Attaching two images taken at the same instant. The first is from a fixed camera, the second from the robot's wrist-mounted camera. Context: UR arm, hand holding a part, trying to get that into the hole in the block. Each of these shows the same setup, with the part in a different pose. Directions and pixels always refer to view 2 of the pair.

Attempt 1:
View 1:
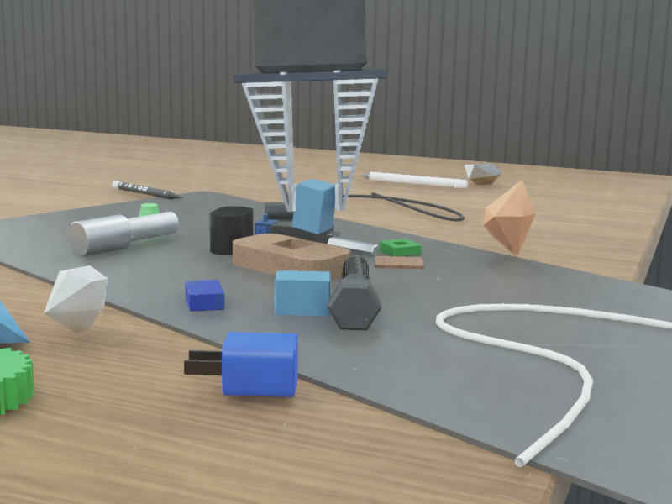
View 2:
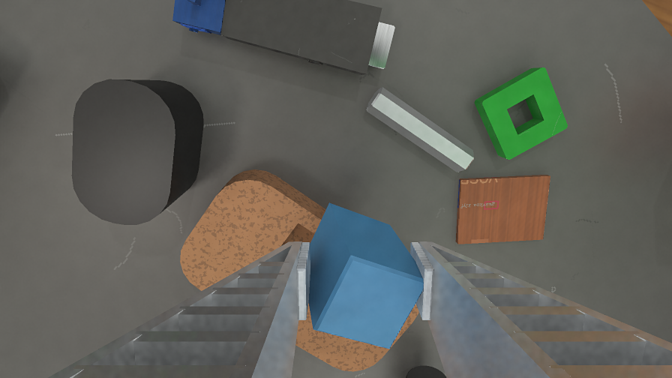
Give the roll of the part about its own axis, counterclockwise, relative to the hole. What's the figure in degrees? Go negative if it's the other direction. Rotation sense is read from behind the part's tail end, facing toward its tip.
12.1
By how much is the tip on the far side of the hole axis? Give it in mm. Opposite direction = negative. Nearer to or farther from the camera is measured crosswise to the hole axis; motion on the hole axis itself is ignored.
-10.7
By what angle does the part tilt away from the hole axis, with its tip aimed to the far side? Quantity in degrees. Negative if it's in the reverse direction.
-5.2
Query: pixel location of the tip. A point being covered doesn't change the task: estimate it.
(345, 242)
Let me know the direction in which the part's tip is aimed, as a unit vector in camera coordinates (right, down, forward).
[-0.17, -0.34, 0.93]

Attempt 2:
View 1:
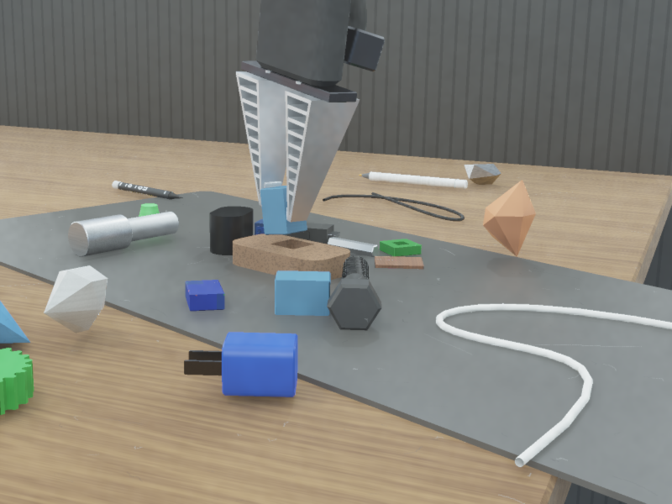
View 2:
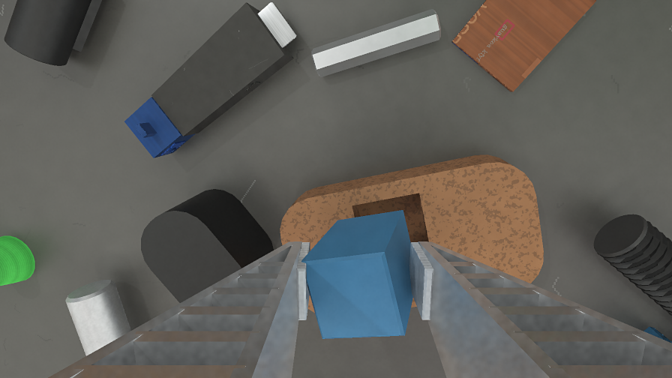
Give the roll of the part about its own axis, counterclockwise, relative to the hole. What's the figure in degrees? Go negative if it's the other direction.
1.4
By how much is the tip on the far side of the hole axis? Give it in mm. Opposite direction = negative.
2.3
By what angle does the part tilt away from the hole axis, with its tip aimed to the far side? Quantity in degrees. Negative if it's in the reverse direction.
-1.1
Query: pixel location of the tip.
(377, 246)
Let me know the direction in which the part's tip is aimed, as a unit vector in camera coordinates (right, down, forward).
[0.30, -0.24, 0.92]

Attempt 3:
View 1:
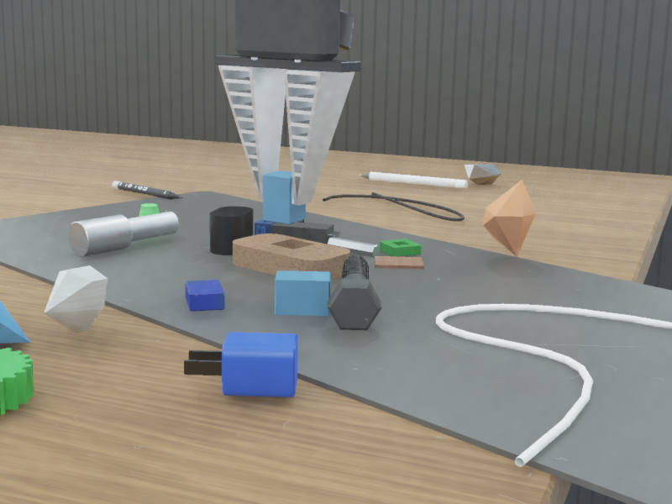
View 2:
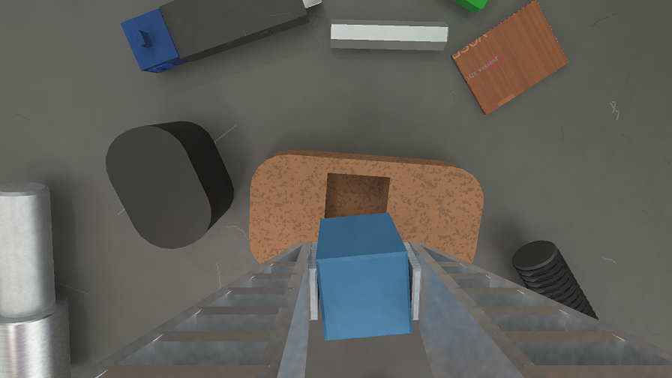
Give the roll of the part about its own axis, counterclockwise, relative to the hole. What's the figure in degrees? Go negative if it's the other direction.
9.8
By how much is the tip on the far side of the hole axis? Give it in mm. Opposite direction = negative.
7.8
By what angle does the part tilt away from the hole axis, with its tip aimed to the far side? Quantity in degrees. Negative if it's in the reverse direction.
0.0
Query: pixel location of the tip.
(357, 246)
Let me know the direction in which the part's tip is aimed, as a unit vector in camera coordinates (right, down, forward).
[0.00, -0.22, 0.98]

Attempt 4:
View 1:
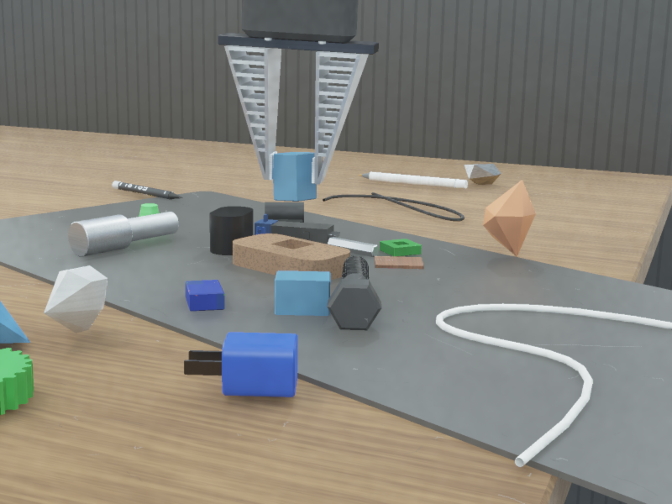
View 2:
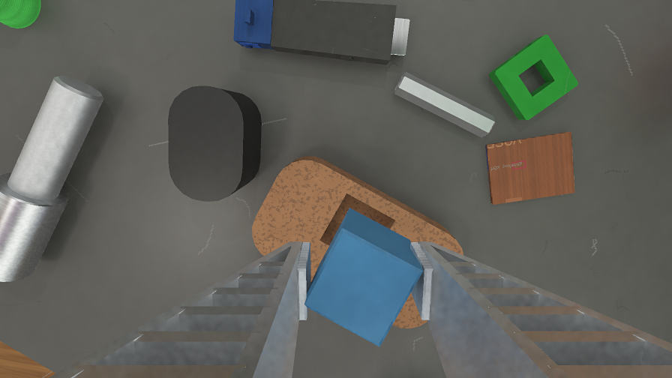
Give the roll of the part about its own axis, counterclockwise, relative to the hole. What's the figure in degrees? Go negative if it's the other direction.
1.8
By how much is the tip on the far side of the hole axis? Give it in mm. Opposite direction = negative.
-1.9
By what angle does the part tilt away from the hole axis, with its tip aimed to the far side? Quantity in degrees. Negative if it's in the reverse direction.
5.1
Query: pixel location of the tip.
(363, 252)
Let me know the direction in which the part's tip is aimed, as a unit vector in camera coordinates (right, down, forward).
[0.10, -0.09, 0.99]

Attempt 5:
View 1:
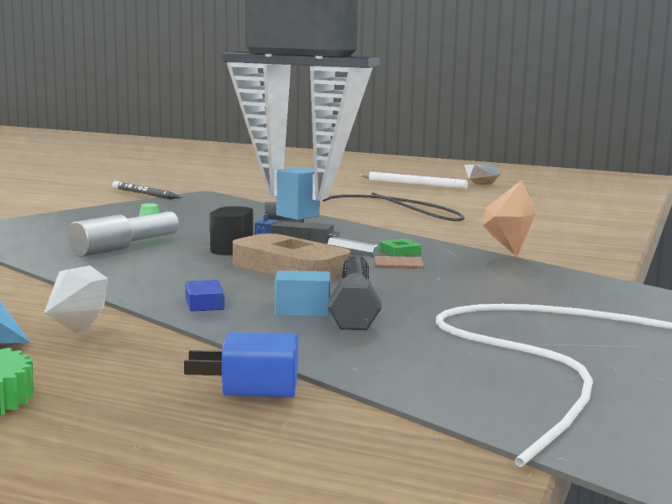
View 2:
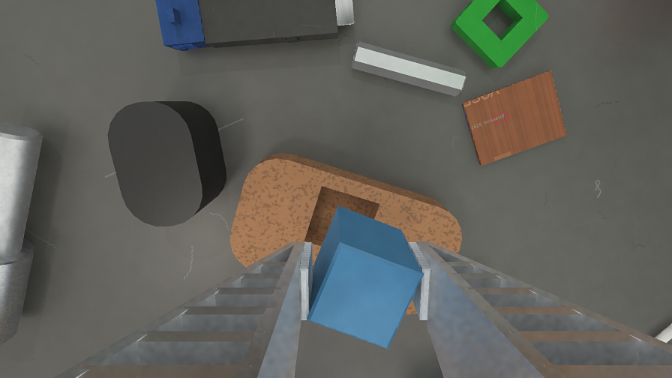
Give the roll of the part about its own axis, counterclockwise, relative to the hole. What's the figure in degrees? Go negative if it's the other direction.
-4.2
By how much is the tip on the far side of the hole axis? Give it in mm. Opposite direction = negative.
1.6
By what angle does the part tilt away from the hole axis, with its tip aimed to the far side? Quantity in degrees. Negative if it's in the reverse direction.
0.0
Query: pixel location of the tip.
(356, 246)
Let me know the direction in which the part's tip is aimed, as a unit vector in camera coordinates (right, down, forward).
[0.00, -0.22, 0.98]
